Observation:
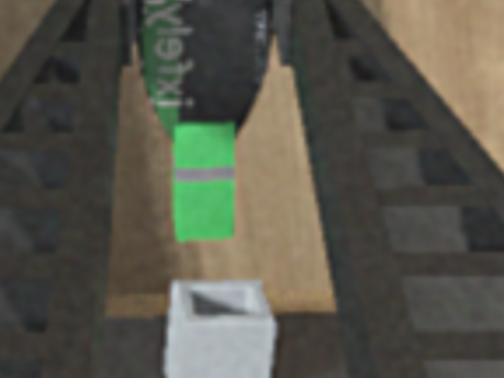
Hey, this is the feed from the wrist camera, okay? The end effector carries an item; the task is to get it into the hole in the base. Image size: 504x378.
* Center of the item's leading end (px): x=203, y=230
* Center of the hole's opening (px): x=223, y=300
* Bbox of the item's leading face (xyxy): [174, 218, 233, 241]
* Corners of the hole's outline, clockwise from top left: x=189, y=288, x=249, y=286, x=258, y=312, x=196, y=314
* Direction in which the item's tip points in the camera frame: [0.01, 0.93, 0.37]
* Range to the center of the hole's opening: 17.7 cm
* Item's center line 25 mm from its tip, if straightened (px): x=221, y=45
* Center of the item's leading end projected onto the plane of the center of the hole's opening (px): x=198, y=281

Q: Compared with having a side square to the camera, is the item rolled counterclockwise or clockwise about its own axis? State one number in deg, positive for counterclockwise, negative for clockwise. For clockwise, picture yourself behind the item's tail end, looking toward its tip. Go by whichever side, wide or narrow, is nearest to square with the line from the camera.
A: +5

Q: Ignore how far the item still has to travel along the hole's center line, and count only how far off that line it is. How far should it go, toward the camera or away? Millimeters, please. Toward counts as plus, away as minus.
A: +3.4 mm

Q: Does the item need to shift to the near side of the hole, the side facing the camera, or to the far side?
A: near

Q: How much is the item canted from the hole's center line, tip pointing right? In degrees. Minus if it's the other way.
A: +5

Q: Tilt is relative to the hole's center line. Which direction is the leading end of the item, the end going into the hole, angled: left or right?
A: right

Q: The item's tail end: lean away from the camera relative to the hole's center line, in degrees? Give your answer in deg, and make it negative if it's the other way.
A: +1
